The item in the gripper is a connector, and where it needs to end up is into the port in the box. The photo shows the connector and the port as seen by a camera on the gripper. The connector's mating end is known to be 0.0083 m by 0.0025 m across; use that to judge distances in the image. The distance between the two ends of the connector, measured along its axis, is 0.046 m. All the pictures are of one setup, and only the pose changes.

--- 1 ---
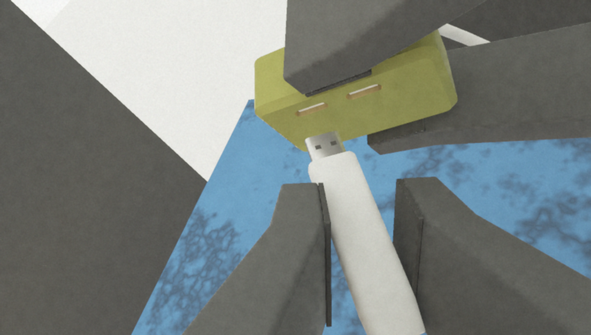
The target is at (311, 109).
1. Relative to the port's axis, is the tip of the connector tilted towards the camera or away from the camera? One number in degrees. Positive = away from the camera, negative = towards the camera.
3
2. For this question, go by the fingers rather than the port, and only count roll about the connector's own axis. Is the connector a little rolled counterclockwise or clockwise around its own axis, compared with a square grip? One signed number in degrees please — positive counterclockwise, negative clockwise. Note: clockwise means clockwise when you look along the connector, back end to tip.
0

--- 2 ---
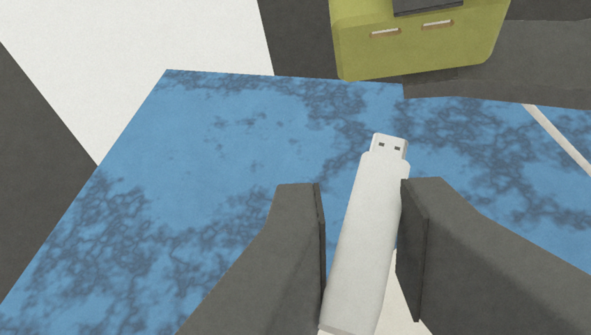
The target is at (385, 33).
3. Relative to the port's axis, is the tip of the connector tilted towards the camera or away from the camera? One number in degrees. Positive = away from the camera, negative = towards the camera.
14
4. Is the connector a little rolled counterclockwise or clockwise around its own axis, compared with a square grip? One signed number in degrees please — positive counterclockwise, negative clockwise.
-2

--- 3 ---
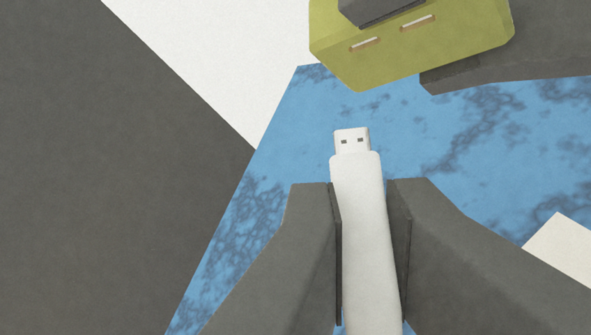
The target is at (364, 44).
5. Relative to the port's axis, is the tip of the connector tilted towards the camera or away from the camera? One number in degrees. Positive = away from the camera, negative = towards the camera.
3
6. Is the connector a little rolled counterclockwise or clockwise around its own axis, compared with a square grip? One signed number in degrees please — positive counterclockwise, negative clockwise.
8

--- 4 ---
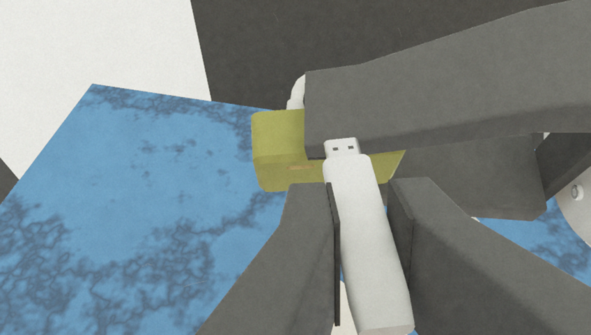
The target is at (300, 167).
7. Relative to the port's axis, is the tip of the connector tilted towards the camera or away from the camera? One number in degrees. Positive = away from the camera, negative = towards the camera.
17
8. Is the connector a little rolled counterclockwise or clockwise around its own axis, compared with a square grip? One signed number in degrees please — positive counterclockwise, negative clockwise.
1

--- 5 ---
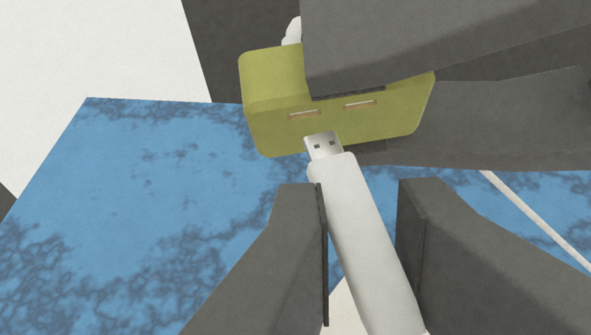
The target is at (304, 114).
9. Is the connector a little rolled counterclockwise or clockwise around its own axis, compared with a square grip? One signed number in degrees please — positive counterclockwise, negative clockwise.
-7
